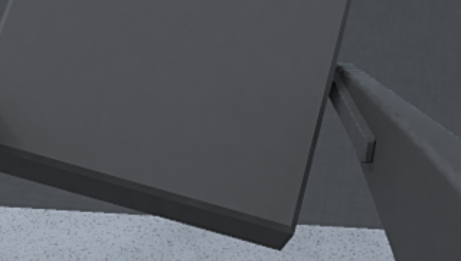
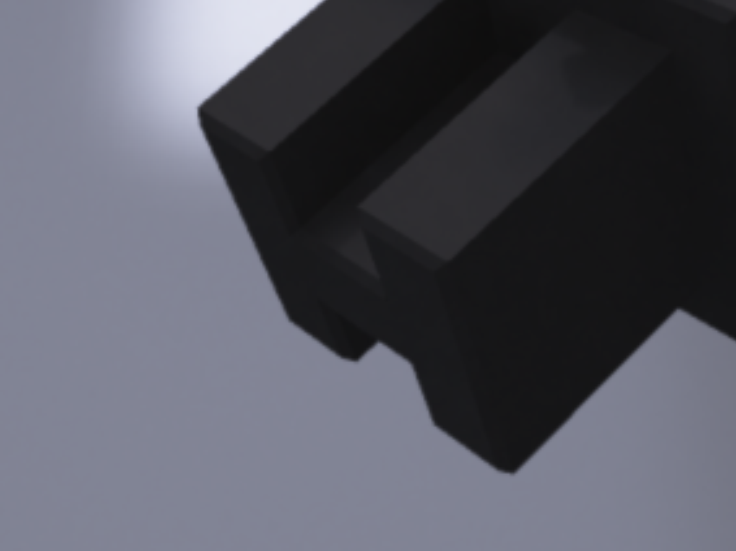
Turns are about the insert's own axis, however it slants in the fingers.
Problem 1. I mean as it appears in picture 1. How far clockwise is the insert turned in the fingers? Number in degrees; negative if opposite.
14
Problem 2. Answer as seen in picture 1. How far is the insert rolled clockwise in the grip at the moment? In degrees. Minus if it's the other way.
14
